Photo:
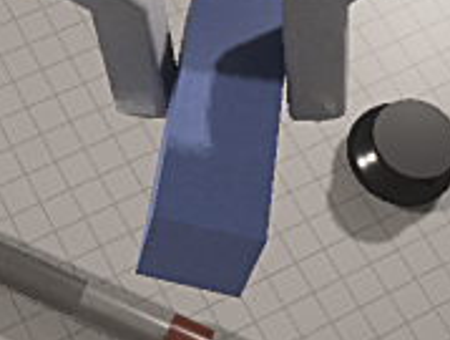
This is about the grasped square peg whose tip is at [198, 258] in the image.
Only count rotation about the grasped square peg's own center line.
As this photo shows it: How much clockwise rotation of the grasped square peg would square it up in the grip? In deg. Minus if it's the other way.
-17.9
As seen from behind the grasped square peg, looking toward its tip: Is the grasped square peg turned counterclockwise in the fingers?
yes
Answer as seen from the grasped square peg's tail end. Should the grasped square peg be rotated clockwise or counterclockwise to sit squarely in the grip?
clockwise
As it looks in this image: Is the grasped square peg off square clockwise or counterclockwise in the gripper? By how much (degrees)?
clockwise, 17.9°
